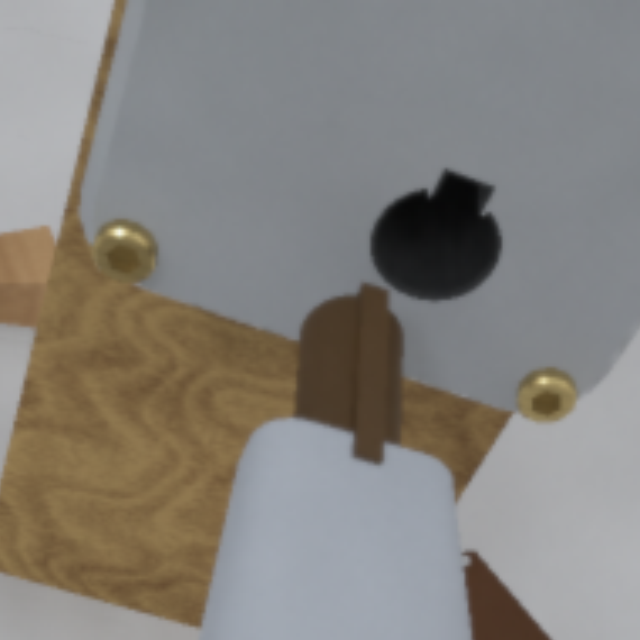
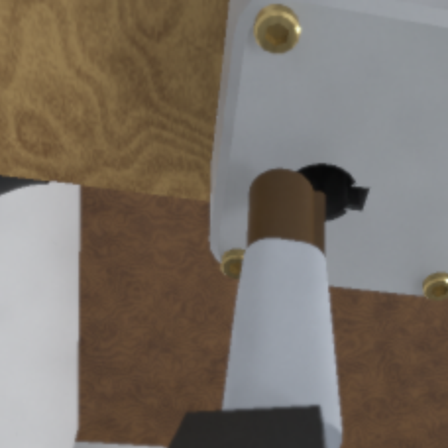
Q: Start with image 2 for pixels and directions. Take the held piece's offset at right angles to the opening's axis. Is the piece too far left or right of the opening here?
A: left
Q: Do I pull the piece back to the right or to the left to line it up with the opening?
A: right
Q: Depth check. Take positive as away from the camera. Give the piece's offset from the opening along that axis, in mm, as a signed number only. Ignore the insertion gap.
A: -7
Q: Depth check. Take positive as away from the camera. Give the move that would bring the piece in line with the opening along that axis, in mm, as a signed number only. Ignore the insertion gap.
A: +7
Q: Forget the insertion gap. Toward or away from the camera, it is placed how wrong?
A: Too much toward the camera
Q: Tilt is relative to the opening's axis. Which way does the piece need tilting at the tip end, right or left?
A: Left
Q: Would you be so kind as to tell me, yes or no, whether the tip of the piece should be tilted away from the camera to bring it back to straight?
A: Yes
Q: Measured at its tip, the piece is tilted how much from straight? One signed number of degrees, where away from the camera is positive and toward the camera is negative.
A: -2°
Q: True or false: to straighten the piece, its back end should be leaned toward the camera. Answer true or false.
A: true
